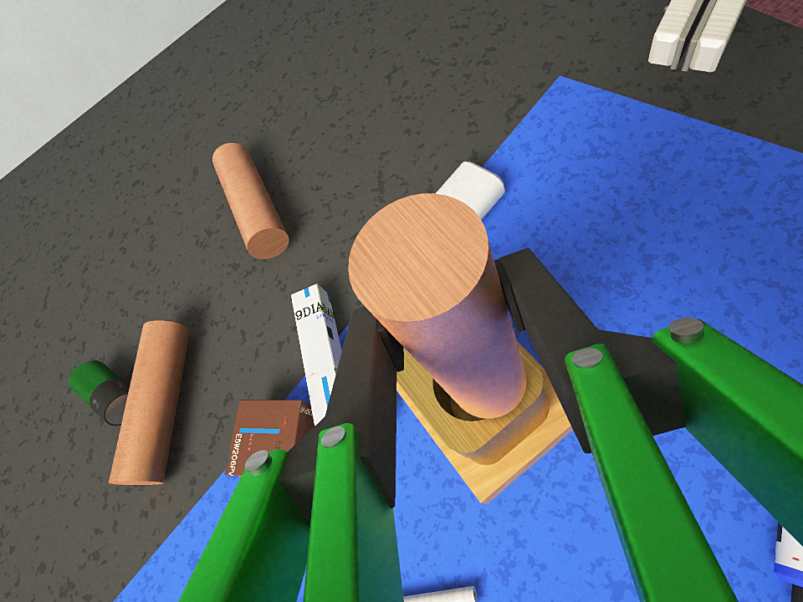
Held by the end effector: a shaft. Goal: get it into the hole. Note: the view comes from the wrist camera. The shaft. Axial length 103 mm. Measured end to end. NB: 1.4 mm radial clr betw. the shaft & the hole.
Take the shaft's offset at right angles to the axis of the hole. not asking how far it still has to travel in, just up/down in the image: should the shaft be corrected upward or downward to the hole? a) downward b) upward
b
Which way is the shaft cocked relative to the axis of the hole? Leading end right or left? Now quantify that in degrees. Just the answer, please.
Left, 1°
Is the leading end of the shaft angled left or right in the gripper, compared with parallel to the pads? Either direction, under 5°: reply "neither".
neither
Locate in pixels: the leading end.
(487, 380)
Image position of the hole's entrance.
(471, 380)
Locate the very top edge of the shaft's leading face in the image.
(484, 344)
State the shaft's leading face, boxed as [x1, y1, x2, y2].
[450, 344, 526, 418]
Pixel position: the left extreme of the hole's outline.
(432, 383)
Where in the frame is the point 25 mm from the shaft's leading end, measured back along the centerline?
(477, 362)
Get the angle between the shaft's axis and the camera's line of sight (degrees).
17°
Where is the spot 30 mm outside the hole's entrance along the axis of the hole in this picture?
(455, 359)
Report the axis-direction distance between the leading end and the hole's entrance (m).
0.0031 m
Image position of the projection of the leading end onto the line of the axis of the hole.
(470, 378)
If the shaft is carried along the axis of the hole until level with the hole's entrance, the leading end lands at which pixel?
(488, 382)
